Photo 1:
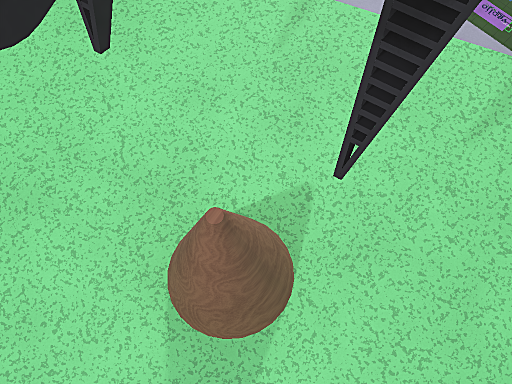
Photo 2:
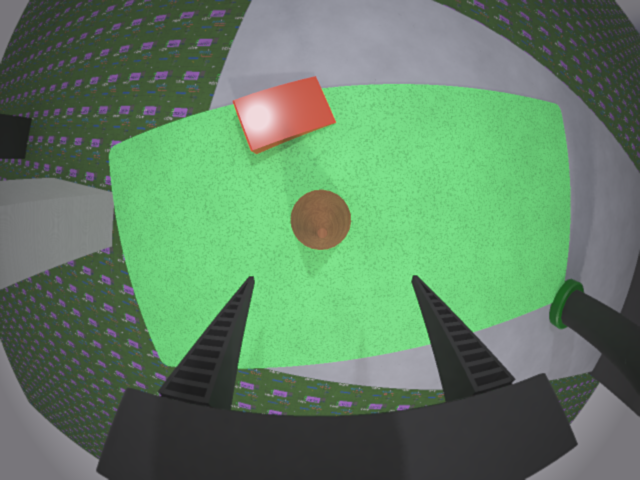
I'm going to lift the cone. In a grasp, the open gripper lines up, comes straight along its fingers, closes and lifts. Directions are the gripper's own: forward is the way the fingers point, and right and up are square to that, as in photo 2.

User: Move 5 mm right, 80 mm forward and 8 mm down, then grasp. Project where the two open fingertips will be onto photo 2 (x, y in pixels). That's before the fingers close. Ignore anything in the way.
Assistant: (280, 225) and (387, 226)

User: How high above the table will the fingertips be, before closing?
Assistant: 53 mm

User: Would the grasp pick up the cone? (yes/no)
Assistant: yes
